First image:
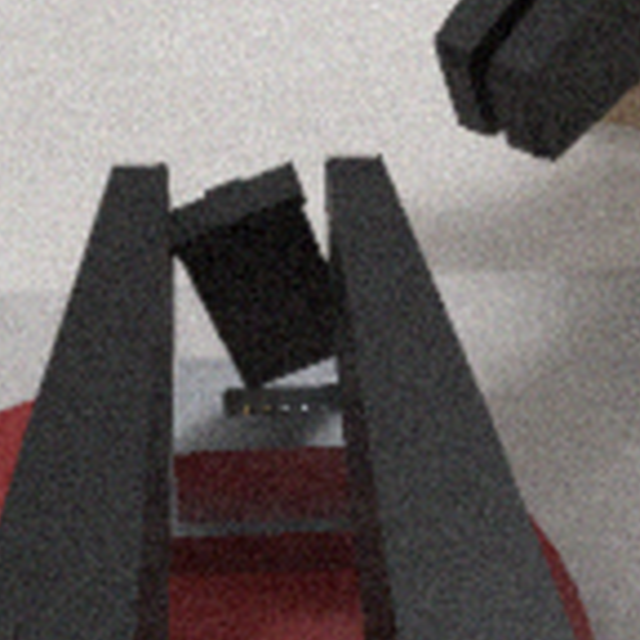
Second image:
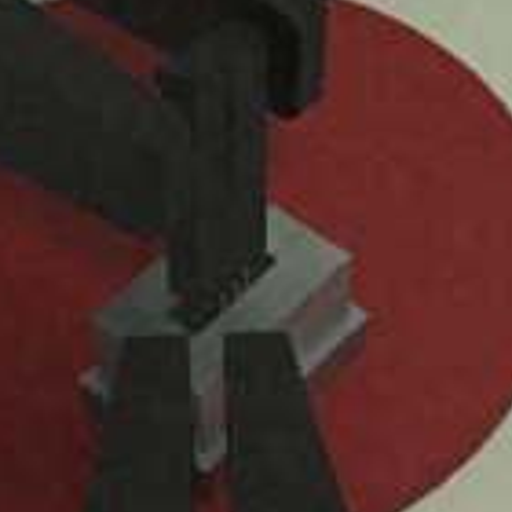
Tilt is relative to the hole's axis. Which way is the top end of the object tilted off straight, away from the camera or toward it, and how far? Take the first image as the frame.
Toward the camera, 13 degrees

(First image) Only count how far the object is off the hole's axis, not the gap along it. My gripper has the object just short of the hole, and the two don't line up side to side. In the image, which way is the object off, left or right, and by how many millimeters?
Right, 2 mm

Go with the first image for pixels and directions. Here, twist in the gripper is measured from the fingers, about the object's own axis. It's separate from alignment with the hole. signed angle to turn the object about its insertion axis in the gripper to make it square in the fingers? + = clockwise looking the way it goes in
+12°

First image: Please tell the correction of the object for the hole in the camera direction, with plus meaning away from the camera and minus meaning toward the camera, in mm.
-1 mm

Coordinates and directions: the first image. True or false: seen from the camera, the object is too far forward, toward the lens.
False

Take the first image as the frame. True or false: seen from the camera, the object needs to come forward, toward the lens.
True

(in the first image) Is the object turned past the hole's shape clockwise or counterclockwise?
counterclockwise

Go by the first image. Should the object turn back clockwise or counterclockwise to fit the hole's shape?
clockwise

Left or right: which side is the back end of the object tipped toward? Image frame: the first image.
Left
